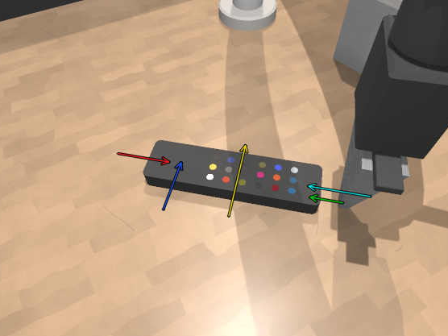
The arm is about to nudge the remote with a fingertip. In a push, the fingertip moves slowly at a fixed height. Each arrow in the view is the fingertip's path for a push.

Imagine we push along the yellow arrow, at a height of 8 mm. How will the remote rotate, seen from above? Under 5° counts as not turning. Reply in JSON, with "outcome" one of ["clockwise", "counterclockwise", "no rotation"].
{"outcome": "counterclockwise"}
